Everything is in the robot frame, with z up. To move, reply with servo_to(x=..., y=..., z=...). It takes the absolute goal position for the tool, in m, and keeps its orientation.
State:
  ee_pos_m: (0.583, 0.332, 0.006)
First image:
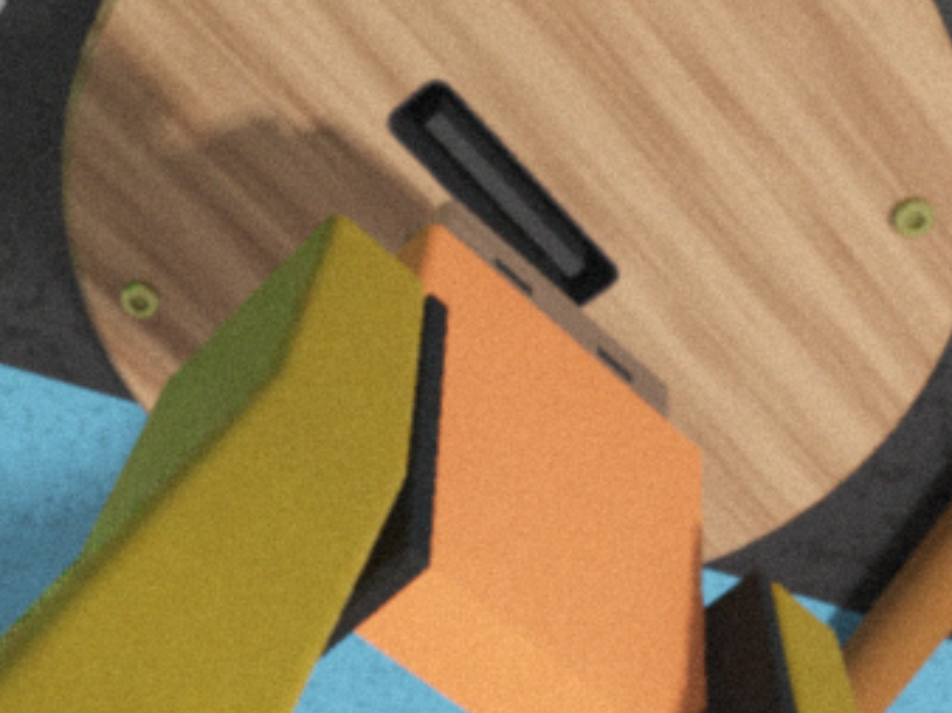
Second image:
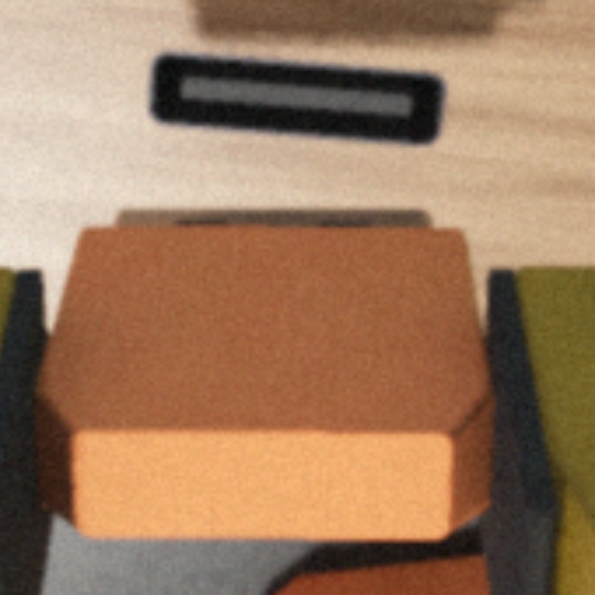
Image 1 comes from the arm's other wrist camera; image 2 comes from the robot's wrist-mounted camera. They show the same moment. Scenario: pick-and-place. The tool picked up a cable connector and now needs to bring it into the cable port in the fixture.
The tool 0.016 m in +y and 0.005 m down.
servo_to(x=0.583, y=0.348, z=0.001)
